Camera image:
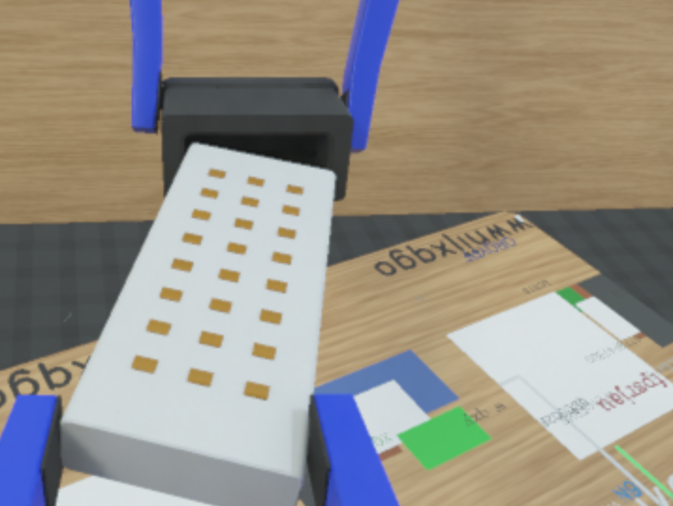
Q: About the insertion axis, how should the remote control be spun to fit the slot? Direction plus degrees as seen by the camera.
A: CCW 7°
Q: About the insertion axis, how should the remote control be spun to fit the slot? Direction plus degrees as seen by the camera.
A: CCW 7°
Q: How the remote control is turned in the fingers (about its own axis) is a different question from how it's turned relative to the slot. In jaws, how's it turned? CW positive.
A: +7°
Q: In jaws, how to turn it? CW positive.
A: -7°
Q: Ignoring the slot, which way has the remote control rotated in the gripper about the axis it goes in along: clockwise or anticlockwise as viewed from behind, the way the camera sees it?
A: clockwise
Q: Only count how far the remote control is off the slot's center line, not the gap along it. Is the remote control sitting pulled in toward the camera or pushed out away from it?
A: Pushed out away from the camera, 2.5 mm.
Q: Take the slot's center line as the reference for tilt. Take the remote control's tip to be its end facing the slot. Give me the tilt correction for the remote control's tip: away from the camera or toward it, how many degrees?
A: Away from the camera, 3°
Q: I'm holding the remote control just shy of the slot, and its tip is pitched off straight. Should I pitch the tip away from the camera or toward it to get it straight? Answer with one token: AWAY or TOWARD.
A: AWAY
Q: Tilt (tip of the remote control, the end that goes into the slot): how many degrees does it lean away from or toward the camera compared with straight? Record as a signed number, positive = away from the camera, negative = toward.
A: -3°
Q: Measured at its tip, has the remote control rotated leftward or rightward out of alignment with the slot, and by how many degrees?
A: Rightward, 13°
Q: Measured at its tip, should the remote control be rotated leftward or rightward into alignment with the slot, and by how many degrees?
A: Leftward, 13°
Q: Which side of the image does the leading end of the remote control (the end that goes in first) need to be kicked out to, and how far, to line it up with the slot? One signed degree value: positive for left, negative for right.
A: 13°
